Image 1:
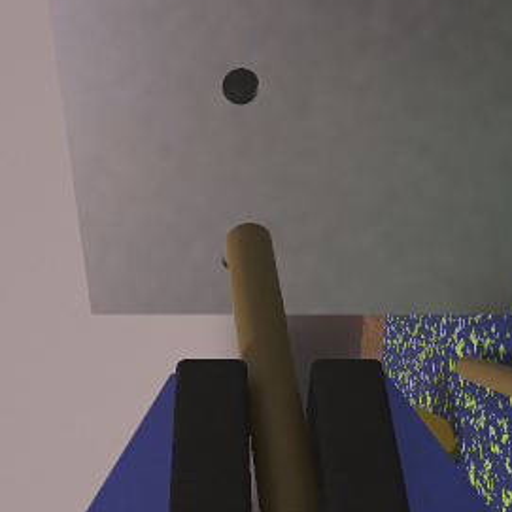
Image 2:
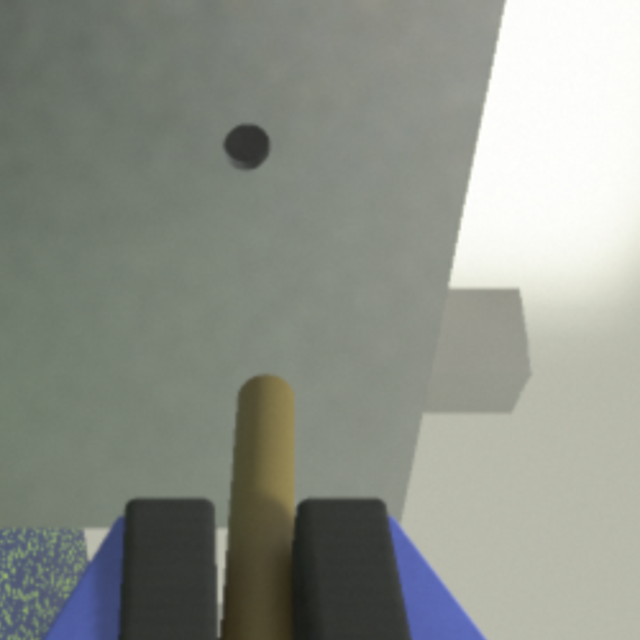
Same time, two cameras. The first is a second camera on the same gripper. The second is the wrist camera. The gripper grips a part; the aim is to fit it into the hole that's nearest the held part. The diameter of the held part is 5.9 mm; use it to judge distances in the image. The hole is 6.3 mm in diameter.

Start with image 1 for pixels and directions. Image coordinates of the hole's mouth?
(240, 86)

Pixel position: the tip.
(247, 239)

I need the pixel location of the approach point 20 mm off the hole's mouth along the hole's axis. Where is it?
(243, 145)

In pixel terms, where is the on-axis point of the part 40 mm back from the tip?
(288, 496)

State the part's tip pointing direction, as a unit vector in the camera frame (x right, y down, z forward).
[-0.08, -0.78, 0.62]

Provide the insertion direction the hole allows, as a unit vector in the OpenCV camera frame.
[0.00, -0.74, 0.68]

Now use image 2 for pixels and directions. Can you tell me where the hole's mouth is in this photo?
(246, 147)

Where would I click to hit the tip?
(265, 396)

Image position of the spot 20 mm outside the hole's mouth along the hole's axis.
(253, 222)

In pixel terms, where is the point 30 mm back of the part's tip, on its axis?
(258, 591)

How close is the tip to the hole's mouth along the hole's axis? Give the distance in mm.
50 mm

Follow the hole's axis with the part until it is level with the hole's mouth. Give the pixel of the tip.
(245, 172)

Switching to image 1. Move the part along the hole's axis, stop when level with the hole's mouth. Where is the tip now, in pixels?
(240, 66)

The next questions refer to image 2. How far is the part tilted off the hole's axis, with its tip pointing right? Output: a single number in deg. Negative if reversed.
4

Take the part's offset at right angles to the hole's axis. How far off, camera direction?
3 mm too far from the camera.

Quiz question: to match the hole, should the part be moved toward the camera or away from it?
Toward it

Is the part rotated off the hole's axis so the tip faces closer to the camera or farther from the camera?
farther

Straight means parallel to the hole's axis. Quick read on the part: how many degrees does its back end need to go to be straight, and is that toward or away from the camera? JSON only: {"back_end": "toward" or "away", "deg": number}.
{"back_end": "away", "deg": 4}
